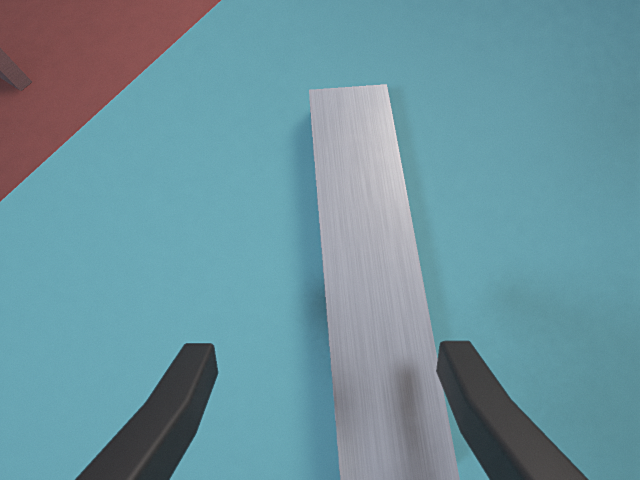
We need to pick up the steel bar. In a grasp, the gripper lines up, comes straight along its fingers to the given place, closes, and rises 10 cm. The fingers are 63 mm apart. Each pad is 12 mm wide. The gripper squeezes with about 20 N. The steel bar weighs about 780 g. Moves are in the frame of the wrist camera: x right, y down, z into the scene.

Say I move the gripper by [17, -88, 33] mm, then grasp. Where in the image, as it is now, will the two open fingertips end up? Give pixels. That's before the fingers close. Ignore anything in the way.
[285, 95] and [455, 91]

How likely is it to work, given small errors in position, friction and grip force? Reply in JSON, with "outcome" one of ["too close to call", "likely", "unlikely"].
{"outcome": "unlikely"}
